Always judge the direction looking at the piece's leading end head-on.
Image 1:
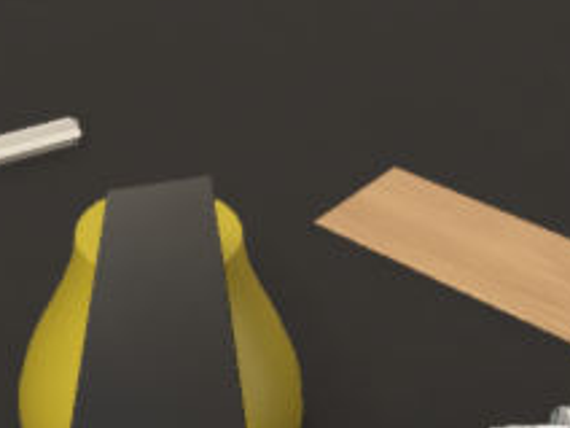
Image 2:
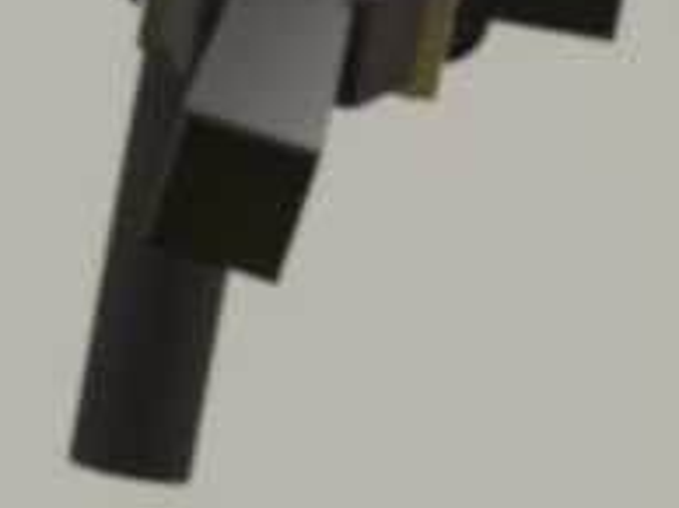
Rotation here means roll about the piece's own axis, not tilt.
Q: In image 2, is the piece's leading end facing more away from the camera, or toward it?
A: toward
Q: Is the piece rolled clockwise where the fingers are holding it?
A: yes
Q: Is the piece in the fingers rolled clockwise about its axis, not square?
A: yes
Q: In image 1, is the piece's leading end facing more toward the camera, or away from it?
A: away
